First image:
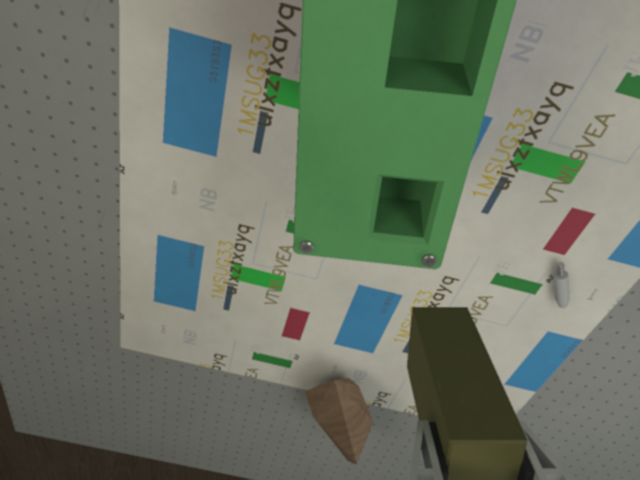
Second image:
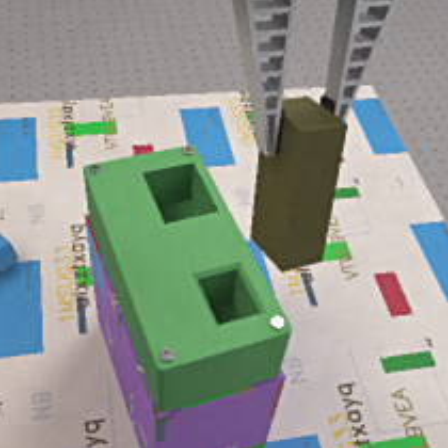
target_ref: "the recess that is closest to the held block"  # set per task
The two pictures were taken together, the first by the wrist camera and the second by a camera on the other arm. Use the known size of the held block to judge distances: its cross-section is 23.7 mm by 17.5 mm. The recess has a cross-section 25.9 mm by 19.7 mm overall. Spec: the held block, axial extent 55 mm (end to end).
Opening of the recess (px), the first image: [403, 211]
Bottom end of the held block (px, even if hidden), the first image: [435, 336]
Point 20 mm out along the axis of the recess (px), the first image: [405, 246]
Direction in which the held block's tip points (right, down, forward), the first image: [0.00, -0.44, 0.90]
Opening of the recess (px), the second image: [228, 293]
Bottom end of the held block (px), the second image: [285, 250]
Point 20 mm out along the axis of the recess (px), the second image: [232, 264]
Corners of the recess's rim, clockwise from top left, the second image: [197, 276], [238, 265], [260, 310], [218, 322]
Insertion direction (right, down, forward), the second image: [-0.09, 0.62, 0.78]
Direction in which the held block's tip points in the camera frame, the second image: [-0.07, 0.80, 0.60]
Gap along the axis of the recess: 43 mm
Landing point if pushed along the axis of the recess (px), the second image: [269, 316]
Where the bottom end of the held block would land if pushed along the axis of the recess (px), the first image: [427, 250]
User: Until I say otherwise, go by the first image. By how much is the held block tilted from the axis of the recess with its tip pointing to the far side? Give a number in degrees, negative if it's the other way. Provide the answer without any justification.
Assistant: 12.5
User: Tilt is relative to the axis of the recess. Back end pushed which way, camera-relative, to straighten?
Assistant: Away from the camera.
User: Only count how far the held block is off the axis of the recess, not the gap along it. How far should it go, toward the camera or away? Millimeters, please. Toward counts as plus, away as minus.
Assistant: +20 mm
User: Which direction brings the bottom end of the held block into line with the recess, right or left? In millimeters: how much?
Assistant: Left, 8 mm
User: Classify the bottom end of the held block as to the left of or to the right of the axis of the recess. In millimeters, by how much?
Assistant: Right, 8 mm
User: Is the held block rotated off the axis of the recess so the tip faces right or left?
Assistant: Left
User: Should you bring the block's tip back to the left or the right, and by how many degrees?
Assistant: The right, 7.6°
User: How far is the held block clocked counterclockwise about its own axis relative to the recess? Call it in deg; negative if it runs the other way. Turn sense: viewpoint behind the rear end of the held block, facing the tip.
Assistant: 4.2
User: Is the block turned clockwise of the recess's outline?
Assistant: No.
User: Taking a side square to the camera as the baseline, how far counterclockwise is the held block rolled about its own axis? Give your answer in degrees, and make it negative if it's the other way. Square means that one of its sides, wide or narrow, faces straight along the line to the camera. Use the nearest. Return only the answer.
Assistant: -19.9
